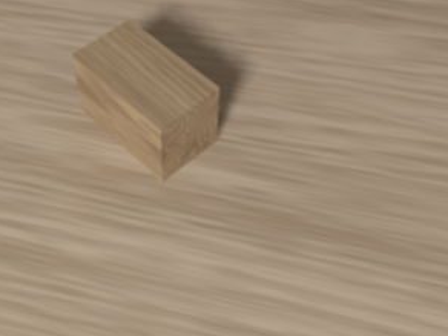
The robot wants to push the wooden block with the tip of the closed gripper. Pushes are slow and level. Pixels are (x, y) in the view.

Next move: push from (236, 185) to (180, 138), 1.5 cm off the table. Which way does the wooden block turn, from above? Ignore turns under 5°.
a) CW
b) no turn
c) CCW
b
